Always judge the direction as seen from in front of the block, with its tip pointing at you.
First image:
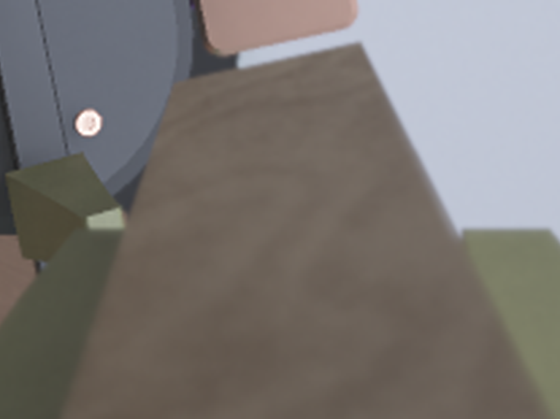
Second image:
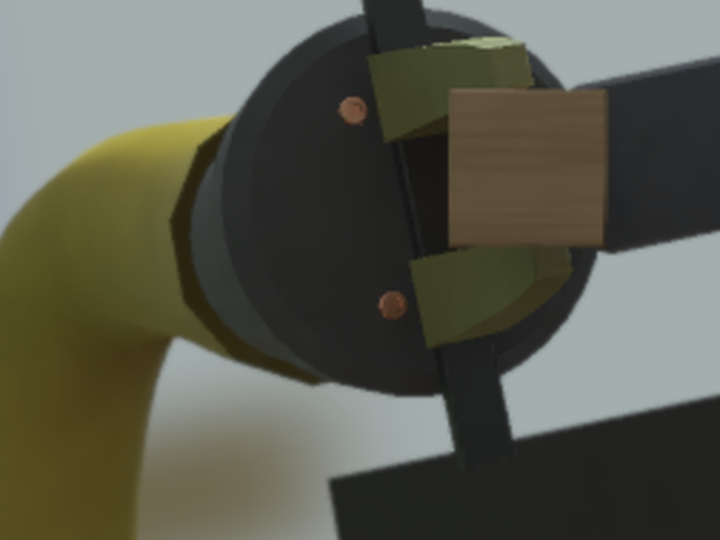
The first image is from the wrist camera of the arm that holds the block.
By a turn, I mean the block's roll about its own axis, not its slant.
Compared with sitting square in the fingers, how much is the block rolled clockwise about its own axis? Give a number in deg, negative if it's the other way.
12
